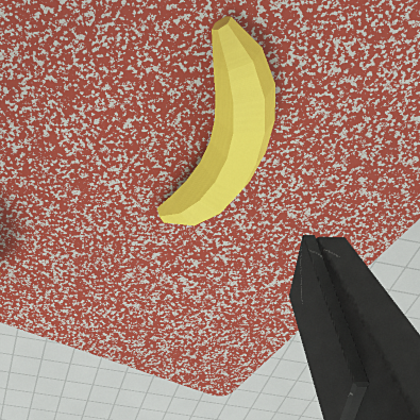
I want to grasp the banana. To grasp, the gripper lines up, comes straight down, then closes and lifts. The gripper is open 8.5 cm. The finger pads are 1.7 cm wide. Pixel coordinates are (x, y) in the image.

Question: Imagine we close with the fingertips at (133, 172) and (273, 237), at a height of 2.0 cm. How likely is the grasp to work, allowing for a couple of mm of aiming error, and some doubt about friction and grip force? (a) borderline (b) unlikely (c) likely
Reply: a
